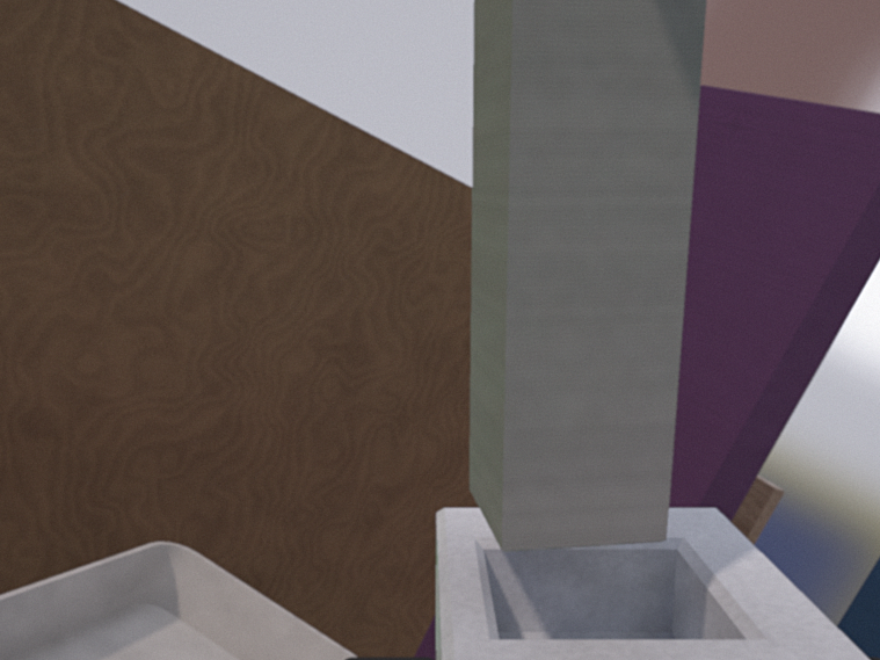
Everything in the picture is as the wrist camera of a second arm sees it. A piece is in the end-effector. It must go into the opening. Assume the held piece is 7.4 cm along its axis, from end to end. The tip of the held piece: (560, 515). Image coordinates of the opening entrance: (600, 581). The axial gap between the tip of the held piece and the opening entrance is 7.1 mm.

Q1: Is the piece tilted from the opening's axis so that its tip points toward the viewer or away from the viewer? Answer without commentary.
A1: away

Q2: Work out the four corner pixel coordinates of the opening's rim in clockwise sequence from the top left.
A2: (483, 540), (677, 540), (751, 633), (500, 633)

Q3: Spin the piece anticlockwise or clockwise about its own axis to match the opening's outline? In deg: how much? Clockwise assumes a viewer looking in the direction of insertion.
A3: 8° clockwise

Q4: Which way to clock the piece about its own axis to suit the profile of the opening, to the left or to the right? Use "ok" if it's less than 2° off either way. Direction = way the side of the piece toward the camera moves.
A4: left

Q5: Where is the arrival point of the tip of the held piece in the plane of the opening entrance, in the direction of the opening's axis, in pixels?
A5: (557, 581)

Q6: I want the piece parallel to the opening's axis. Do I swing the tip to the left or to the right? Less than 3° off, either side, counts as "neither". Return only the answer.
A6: neither

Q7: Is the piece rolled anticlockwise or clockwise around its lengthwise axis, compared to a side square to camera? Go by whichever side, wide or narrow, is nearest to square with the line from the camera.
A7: anticlockwise

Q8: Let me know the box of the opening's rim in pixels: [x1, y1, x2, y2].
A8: [483, 540, 751, 633]

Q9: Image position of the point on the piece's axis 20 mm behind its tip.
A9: (568, 318)

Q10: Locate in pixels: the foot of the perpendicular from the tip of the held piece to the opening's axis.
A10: (603, 515)

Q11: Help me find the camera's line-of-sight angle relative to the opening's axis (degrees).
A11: 66
